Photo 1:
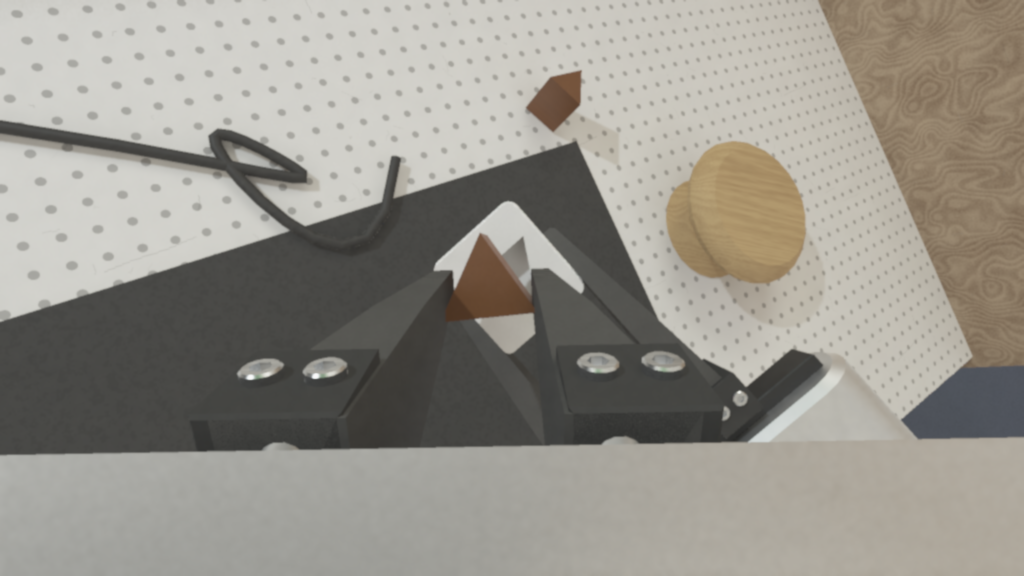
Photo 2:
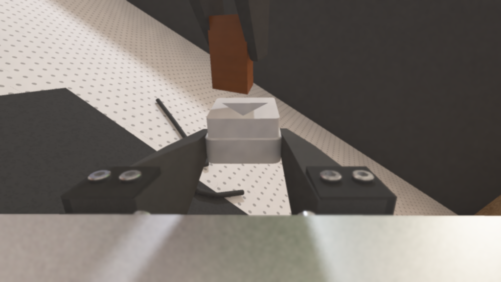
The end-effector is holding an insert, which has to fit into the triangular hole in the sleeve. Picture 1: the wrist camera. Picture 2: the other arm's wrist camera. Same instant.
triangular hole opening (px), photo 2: (244, 106)
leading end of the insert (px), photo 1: (492, 279)
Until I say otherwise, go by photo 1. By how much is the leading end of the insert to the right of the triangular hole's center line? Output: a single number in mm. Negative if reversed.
-5.6
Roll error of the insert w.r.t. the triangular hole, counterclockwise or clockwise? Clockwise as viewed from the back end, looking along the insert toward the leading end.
counterclockwise
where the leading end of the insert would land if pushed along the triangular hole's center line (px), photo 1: (493, 277)
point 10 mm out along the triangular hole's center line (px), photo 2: (244, 89)
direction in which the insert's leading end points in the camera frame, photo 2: [0.01, 0.91, 0.41]
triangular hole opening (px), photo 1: (508, 279)
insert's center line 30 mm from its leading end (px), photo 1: (487, 286)
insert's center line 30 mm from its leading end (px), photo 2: (235, 33)
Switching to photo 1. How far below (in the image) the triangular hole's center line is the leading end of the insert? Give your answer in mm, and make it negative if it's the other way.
-0.5
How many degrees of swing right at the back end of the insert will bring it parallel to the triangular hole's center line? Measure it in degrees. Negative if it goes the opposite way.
0
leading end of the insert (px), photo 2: (237, 89)
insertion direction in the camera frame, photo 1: [0.00, -0.09, 1.00]
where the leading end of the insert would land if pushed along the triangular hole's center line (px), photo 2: (238, 104)
